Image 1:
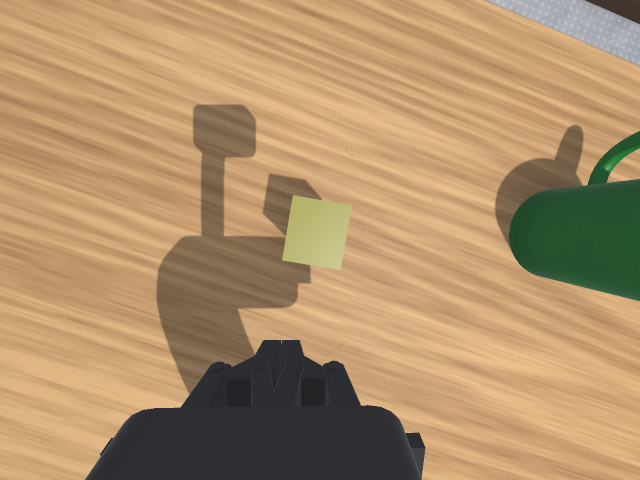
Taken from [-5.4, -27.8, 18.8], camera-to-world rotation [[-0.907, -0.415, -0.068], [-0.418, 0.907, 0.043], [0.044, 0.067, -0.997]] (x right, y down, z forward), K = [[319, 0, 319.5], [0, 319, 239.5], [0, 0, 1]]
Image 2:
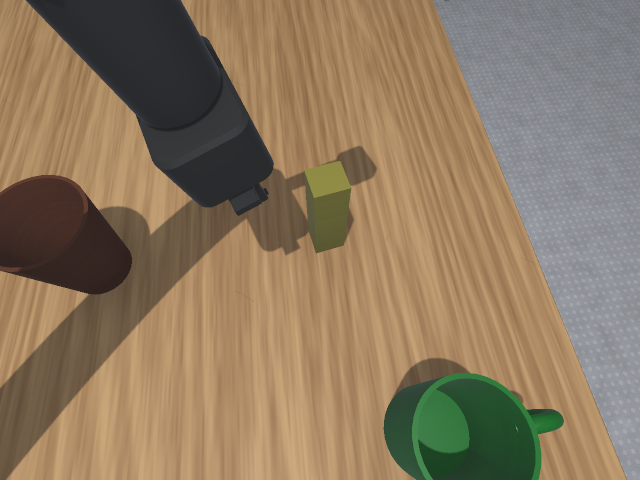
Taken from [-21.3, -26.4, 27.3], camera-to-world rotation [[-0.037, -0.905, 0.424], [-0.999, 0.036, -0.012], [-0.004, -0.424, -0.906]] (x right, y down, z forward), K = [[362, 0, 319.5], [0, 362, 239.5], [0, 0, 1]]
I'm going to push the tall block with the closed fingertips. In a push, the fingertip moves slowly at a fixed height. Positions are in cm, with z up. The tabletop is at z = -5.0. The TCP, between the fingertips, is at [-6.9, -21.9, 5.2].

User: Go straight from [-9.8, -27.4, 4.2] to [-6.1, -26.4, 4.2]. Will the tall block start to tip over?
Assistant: Yes.
